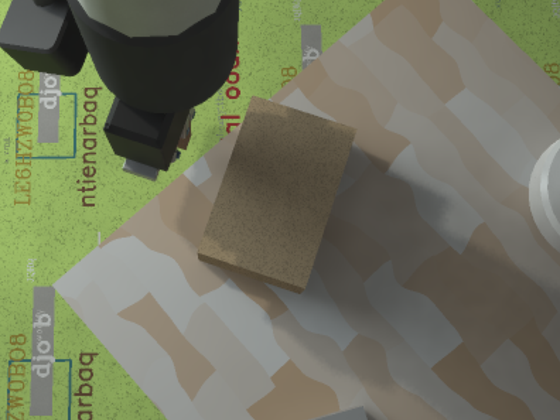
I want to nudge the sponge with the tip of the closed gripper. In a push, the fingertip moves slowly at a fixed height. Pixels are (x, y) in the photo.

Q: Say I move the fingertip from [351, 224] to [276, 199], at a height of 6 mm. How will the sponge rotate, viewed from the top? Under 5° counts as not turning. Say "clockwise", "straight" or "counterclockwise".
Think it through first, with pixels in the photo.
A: In the photo, it goes mostly left.
The center of mass is at [276, 195]. Projected to the push's height, it's at [275, 199].
The push's line passes through the center of mass.
Pushing left, through the center of mass, slides it with almost no turn.
Answer: straight
